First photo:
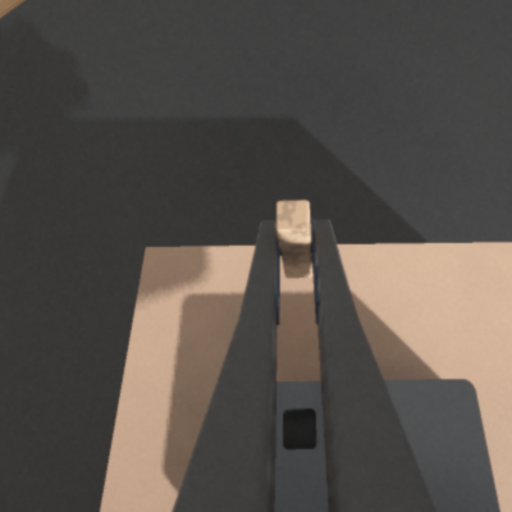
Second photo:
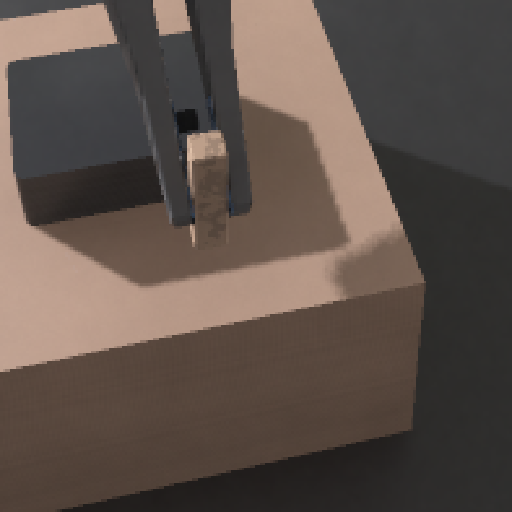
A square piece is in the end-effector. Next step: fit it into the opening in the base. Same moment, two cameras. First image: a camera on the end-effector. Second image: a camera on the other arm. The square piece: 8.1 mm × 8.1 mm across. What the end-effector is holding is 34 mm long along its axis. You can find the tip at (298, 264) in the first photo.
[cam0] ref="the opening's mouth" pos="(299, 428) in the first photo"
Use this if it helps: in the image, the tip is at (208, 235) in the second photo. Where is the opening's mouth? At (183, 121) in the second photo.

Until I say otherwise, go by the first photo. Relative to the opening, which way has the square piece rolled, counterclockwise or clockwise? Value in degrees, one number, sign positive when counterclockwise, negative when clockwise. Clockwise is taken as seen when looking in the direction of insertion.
0
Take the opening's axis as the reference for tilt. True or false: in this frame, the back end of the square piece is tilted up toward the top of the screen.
True
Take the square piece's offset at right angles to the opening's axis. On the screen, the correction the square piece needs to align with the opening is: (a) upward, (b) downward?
(b) downward
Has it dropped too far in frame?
No
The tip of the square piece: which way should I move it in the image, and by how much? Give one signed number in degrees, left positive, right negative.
3°
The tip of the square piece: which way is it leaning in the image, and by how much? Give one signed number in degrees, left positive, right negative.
-3°
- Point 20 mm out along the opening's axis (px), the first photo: (300, 427)
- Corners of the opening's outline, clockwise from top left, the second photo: (165, 113), (195, 107), (201, 129), (170, 135)
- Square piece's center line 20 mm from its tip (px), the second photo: (207, 184)
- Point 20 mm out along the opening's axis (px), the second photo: (177, 68)
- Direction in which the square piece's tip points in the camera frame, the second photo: [-0.02, 0.74, 0.67]
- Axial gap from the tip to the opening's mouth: 0.5 mm
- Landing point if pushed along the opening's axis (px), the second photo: (208, 236)
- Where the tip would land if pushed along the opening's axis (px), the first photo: (298, 265)
